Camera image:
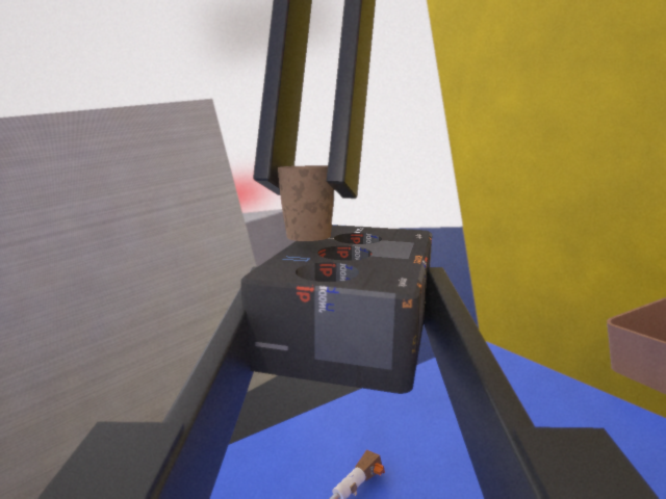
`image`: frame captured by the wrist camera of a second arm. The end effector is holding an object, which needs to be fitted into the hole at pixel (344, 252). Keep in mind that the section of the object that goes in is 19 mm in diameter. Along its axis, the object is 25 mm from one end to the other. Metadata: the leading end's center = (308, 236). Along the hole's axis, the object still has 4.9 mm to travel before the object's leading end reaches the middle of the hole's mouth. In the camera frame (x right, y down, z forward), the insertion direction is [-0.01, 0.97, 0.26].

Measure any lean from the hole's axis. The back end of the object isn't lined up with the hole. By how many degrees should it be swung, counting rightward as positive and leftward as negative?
+1.6°
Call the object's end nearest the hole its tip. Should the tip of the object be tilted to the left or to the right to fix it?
The tip should be tilted to the left.
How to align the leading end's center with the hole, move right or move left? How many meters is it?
right, 0.0129 m
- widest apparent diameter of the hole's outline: 55 px
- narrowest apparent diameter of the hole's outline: 14 px
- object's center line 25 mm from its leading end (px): (306, 166)
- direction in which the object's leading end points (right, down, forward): [0.02, 0.97, 0.24]
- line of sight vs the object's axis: 78.4°
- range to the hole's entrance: 15.8 cm
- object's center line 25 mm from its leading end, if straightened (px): (308, 166)
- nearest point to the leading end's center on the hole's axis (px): (344, 239)
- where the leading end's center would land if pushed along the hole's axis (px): (309, 249)
